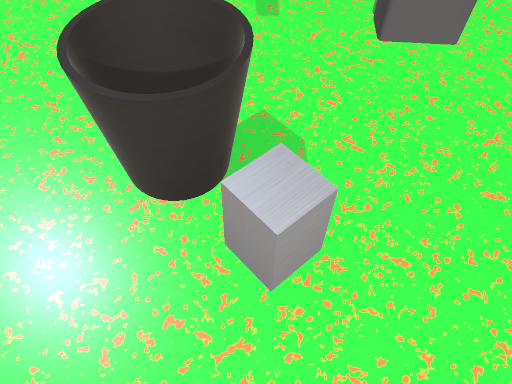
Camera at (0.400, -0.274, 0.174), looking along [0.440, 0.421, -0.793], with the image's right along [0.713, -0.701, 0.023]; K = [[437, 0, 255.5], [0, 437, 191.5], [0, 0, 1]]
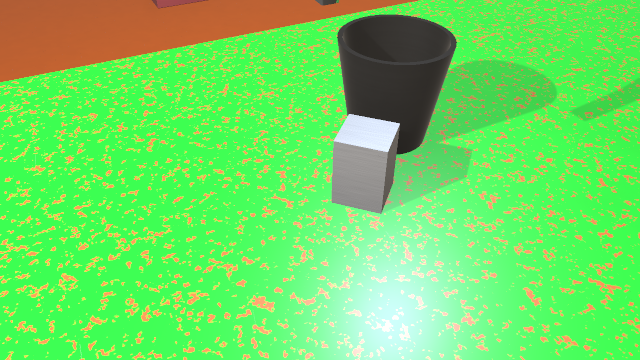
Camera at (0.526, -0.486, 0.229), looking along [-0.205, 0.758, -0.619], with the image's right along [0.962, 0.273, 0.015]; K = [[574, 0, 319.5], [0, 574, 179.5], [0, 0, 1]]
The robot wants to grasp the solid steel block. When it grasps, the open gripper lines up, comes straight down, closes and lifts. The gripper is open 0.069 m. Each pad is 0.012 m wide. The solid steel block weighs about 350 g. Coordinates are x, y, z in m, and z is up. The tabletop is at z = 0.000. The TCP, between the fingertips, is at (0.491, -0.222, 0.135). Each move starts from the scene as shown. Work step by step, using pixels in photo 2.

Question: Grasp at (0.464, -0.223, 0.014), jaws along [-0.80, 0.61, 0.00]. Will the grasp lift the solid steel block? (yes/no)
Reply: Open fingertips: (300, 155) and (371, 213)
Their height above the table: 0.014 m
Way in: clear.
The fingers overlap it by 0.031 m from their tips.
They meet a corner or a slope.
That's too steep for friction to hold.
Answer: no

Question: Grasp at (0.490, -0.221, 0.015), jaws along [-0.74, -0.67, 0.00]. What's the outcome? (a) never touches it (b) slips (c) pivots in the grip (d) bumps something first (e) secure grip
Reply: Open fingertips: (325, 204) and (425, 173)
Their height above the table: 0.015 m
Way in: clear.
The fingers overlap it by 0.031 m from their tips.
They meet a corner or a slope.
That's too steep for friction to hold.
Answer: b
